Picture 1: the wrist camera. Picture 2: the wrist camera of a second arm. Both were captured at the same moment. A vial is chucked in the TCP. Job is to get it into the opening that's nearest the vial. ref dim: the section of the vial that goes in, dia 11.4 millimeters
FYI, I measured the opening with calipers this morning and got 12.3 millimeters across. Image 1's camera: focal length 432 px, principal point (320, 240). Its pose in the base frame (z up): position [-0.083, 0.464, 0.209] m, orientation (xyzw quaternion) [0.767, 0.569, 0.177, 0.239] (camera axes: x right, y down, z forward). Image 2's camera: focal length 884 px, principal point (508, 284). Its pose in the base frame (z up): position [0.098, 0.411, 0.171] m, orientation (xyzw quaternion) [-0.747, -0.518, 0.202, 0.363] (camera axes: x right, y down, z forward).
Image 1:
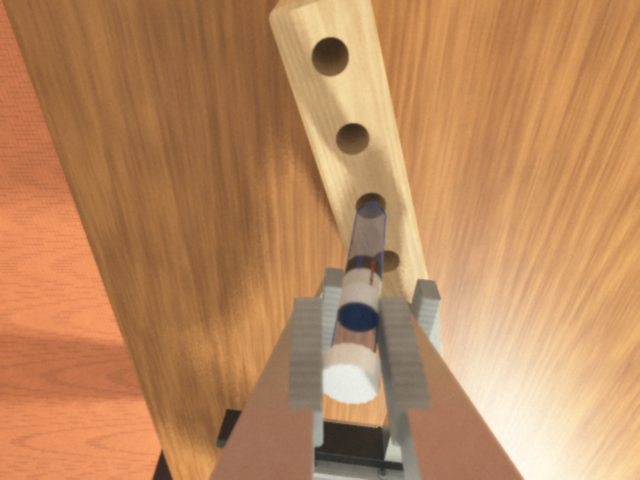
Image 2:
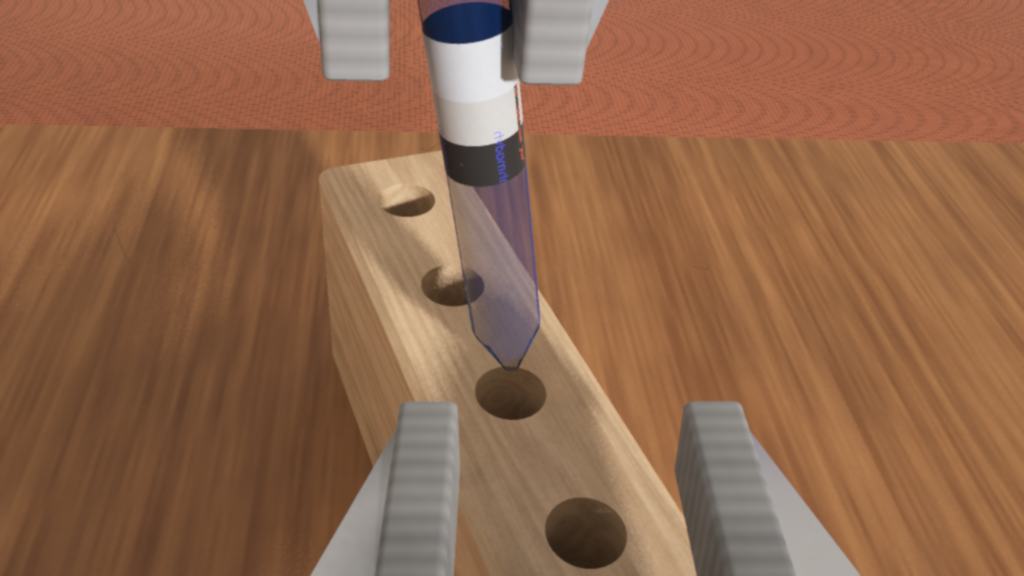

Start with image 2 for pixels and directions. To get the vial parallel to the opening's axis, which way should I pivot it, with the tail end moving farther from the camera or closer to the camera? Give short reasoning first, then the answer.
If it were straight, the vial would be seen about 44° from end-on
It's seen about 43° from end-on
Its tail end leans 44 - 43 = 1° closer to the camera, so its tip points farther from the camera
Final answer: farther

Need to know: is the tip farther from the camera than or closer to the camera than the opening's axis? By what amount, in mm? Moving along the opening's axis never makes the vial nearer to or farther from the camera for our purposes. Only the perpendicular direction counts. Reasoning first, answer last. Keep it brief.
Image 2: tip at (511, 365), opening at (510, 392)
Image 1: tip at (372, 203), opening at (370, 206)
Let g be the gap along the axis, d the offset away from image 2's camera, and s the offset to the right in image 2
s ≈ -0.4 mm
In image 2 it looks 4.6 mm out along the axis: 0.67 g + 0.74 d = 4.6
In image 1 it looks -0.9 mm out along the axis: 0.51 g - 0.79 d + 0.34 s = -0.9
Solving: g = 3.4 mm, d = 3.2 mm
Final answer: 3.2 mm farther

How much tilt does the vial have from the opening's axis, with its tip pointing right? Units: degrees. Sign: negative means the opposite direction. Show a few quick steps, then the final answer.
Tip at (511, 365)
50 mm back along its center line: (478, 112)
If it were straight, that would be at (539, 108)
The difference has a component of 59.8 px left
At about 7.43 px/mm, that's 59.8 / 7.43 = 8.0 mm
Its tail end leans asin(8.0 / 50) = 9° that way, so its tip points right
Final answer: 9

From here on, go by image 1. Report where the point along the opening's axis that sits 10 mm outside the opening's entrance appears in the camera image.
(373, 219)

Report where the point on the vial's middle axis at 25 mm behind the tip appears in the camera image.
(367, 239)

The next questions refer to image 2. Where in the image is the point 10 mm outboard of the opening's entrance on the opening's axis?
(515, 351)

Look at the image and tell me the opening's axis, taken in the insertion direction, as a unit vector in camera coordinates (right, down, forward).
[-0.07, 0.75, 0.65]

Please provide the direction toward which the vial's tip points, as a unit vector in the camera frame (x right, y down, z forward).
[0.09, 0.74, 0.67]

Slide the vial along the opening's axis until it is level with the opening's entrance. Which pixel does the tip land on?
(509, 378)

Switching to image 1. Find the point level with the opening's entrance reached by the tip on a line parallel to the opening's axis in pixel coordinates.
(371, 199)

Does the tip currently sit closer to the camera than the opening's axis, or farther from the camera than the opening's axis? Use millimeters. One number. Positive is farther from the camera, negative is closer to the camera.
-3.0

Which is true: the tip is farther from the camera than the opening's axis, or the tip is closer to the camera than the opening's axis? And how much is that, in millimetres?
3.0 mm closer
